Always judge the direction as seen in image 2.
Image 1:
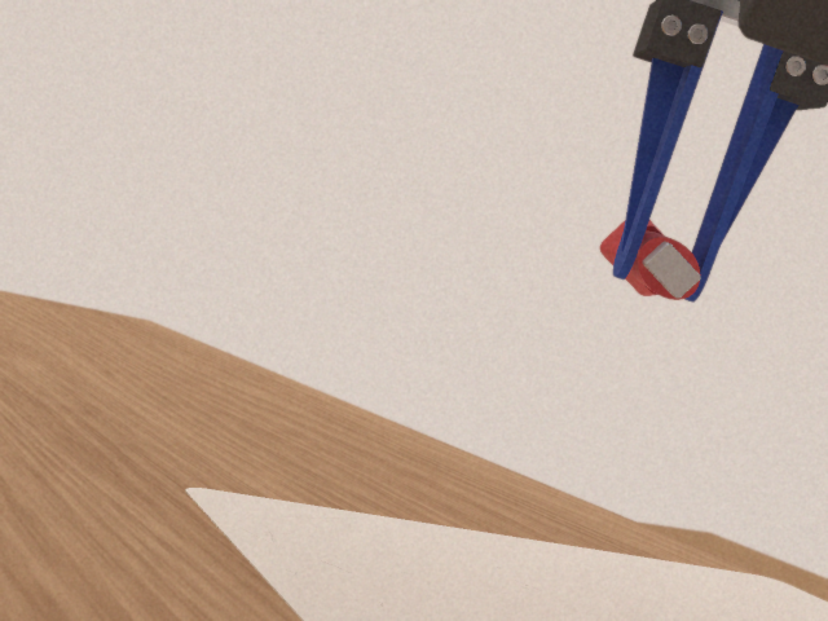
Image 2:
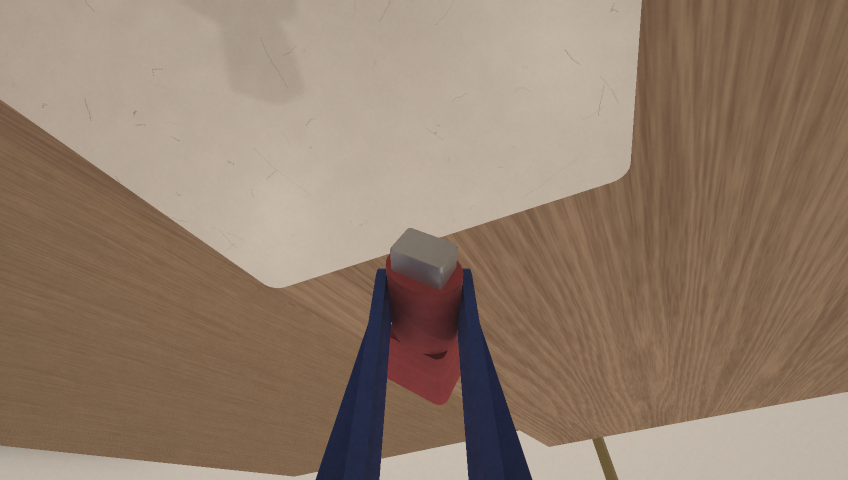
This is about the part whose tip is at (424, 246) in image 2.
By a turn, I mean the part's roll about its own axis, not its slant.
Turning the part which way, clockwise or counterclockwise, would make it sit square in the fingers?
counterclockwise
